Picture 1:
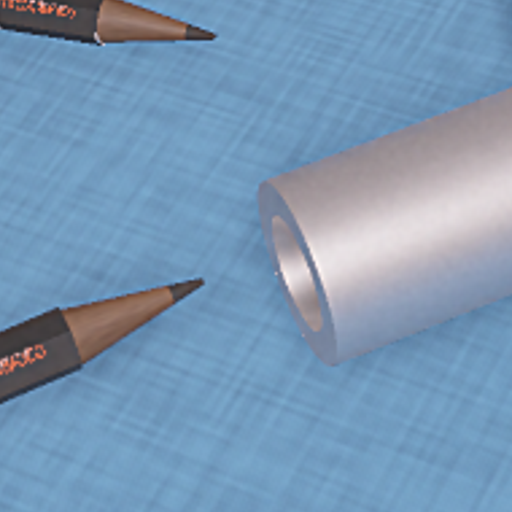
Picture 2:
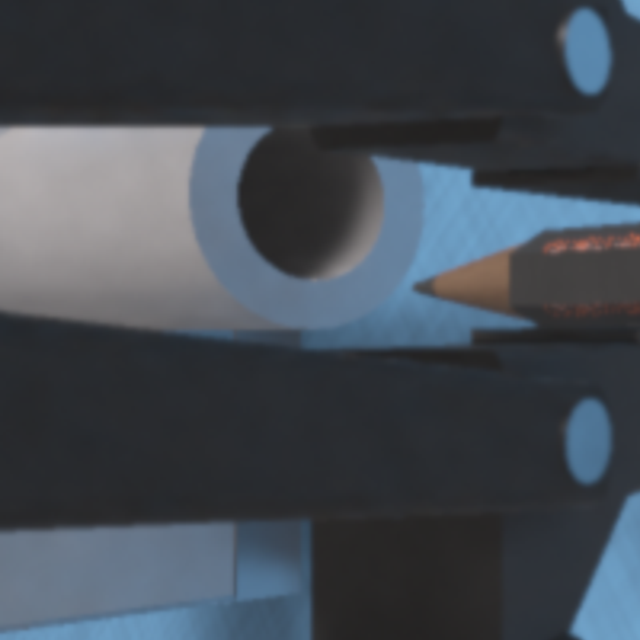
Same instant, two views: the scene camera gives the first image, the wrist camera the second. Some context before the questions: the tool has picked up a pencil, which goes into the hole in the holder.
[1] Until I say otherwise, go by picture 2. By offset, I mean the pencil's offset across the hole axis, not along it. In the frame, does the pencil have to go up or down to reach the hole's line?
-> It has to go up in the frame.

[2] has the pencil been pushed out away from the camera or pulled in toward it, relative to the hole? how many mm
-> pushed out away from the camera, 4.3 mm

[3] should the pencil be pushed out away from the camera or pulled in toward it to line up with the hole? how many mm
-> pulled in toward the camera, 4.3 mm

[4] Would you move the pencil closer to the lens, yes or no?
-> Yes

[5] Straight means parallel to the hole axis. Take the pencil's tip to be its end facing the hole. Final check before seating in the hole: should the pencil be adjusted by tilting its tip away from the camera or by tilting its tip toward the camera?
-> It should be adjusted by tilting its tip 2° away from the camera.

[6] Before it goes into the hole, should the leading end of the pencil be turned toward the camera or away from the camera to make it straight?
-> away
